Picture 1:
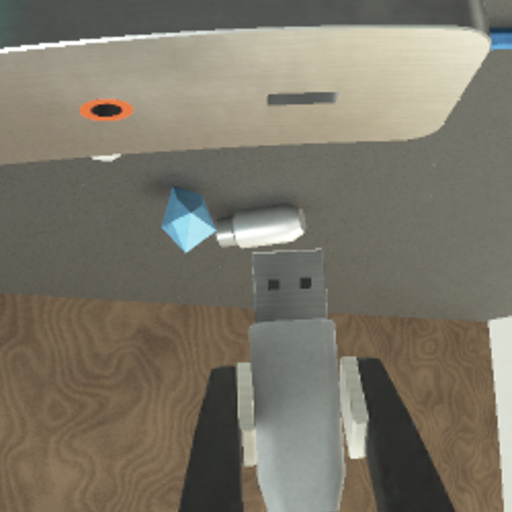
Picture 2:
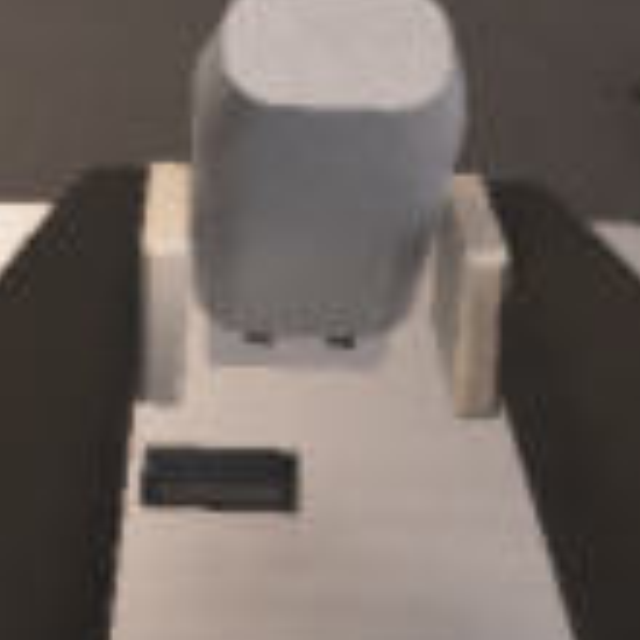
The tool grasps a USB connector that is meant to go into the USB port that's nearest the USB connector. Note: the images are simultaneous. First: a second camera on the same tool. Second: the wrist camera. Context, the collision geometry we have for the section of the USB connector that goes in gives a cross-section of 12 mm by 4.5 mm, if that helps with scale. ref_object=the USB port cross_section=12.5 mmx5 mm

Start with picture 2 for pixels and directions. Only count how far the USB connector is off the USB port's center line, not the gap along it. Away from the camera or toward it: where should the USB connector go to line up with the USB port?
Toward it
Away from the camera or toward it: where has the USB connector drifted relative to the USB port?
Away from it
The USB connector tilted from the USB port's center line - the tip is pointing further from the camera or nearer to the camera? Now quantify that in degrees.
0 degrees
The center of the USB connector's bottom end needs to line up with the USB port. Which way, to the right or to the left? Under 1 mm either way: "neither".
Left
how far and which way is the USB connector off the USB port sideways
4.5 mm right
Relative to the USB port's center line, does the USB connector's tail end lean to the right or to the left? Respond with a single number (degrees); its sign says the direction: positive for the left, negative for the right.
0
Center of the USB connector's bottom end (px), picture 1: x=286, y=253
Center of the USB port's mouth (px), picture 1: x=302, y=98
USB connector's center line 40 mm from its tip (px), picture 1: x=302, y=491
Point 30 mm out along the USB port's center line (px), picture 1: x=316, y=262
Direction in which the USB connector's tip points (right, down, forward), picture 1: [-0.06, -0.98, 0.17]
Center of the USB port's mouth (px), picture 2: x=220, y=478
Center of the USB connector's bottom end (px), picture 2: x=295, y=337
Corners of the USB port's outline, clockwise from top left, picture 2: x=142, y=444, x=300, y=450, x=300, y=514, x=139, y=507
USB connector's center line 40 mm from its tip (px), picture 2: x=332, y=73
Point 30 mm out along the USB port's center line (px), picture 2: x=226, y=349
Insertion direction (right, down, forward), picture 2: [0.00, 0.52, 0.86]
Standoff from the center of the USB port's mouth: 27.7 mm
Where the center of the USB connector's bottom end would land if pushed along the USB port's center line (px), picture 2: x=280, y=458
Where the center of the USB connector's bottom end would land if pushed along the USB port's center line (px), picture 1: x=276, y=103
